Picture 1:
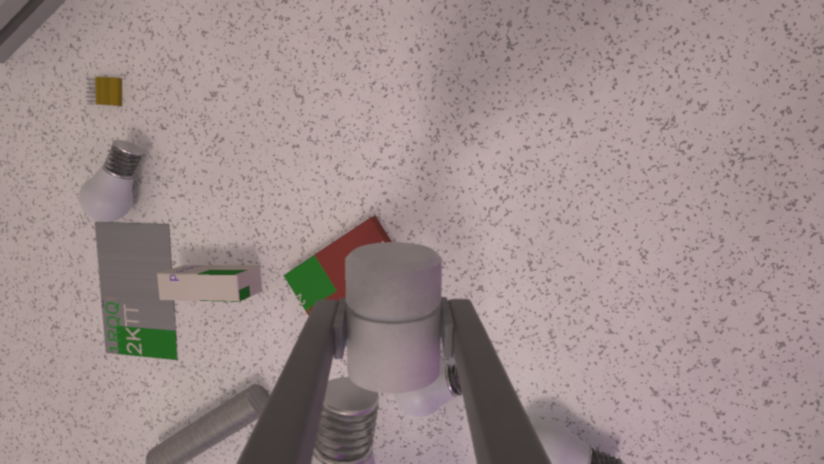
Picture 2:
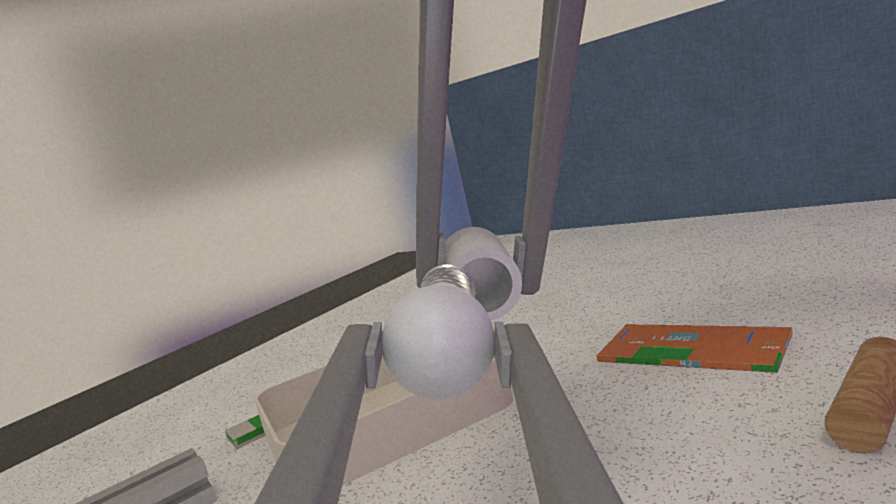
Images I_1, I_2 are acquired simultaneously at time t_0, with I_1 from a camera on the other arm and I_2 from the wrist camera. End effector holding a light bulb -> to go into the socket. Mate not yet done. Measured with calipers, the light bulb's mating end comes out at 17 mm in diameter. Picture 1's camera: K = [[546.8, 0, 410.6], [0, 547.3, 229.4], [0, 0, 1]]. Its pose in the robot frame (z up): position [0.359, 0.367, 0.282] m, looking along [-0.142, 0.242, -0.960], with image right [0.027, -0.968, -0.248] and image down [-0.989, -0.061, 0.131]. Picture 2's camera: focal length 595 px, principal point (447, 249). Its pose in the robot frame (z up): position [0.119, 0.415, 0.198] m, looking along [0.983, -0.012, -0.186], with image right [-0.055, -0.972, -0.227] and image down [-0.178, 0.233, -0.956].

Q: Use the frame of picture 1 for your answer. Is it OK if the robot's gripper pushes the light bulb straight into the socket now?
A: Not yet. Tilt the light bulb's rear end 8° right and 4° toward the camera, pivoting on its leading end. Move the light bulb 11.9 mm right. Then push it straight in.
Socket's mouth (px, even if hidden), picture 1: (393, 369)
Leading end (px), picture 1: (349, 393)
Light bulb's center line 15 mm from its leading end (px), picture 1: (342, 440)
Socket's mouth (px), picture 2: (483, 285)
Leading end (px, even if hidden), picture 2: (448, 289)
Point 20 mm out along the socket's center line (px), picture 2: (493, 307)
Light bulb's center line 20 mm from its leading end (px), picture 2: (443, 316)
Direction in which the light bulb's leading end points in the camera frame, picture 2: [0.07, -0.31, 0.95]
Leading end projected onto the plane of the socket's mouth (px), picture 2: (446, 282)
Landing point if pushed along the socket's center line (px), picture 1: (348, 371)
